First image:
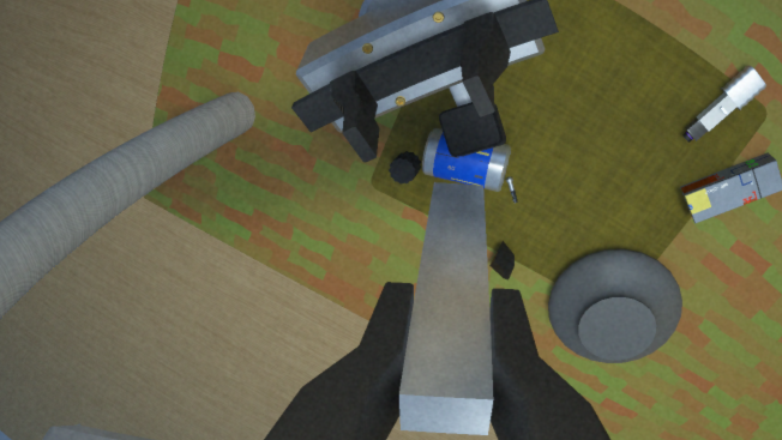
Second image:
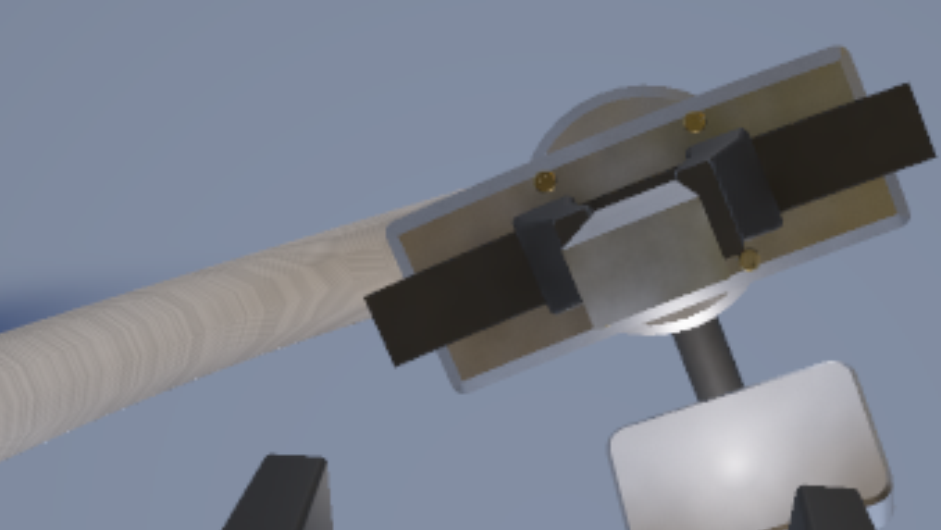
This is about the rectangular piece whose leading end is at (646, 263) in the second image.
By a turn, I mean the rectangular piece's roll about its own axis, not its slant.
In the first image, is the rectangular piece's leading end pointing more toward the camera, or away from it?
away
